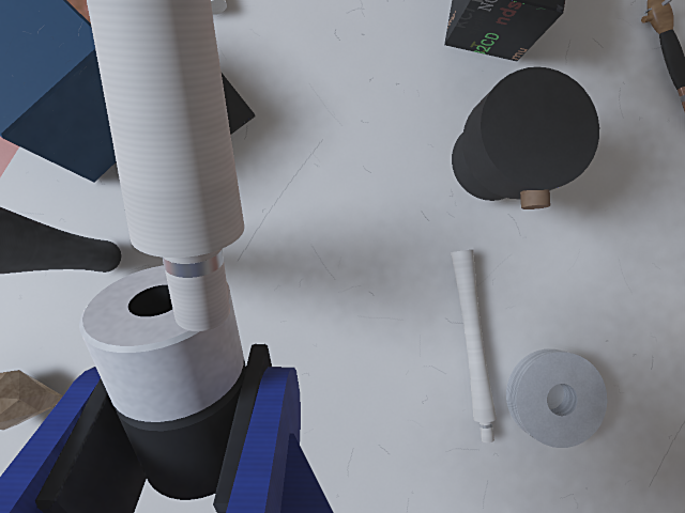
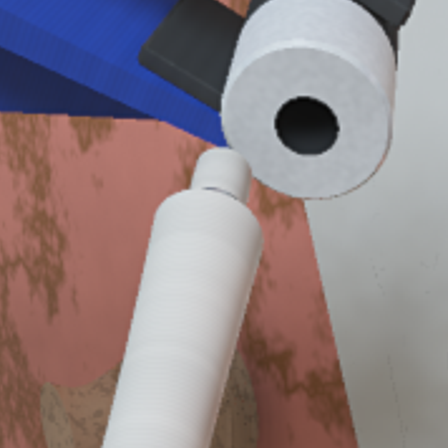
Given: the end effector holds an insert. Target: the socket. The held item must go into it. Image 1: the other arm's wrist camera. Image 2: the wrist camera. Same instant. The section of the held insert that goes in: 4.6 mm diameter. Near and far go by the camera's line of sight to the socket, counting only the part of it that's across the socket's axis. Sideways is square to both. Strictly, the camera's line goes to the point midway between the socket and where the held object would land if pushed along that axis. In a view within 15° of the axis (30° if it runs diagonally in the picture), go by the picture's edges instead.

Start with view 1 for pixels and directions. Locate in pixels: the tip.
(203, 315)

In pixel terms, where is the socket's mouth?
(156, 300)

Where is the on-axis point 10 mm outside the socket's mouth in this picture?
(126, 207)

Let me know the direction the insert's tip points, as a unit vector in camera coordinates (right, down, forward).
[-0.03, 0.85, 0.52]

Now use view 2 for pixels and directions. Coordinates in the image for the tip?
(224, 170)

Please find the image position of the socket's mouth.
(306, 126)

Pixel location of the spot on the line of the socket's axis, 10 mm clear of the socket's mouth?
(295, 194)

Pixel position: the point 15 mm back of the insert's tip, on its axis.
(194, 291)

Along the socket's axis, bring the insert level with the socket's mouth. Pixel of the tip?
(227, 161)

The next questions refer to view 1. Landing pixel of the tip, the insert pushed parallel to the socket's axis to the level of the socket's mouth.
(206, 328)

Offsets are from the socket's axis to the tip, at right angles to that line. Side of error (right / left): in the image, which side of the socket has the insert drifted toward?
Right

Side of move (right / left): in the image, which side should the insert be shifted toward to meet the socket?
Left

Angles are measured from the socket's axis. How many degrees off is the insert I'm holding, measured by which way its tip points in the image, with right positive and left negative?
-3.8°

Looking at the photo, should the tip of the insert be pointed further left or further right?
It should be pointed further right.

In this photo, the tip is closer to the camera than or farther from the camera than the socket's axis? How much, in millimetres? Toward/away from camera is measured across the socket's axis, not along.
6.8 mm closer

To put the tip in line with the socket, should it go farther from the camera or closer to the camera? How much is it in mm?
6.8 mm farther
